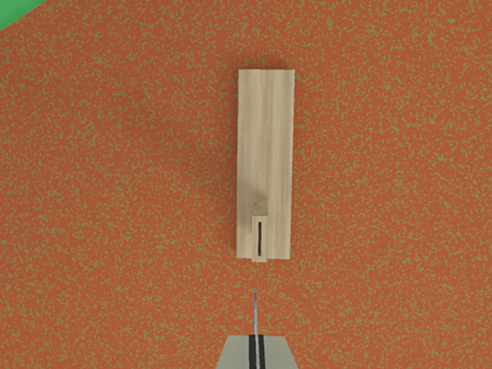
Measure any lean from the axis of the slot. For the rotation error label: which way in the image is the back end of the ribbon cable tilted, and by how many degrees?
Right, 2°
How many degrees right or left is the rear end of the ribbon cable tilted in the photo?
2° right.
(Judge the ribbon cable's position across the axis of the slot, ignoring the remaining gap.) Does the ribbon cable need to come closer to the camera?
Yes.
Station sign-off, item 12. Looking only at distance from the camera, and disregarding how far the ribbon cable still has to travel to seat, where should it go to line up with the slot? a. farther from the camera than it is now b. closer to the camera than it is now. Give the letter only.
b
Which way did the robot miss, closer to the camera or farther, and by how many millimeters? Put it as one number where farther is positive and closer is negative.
+17 mm
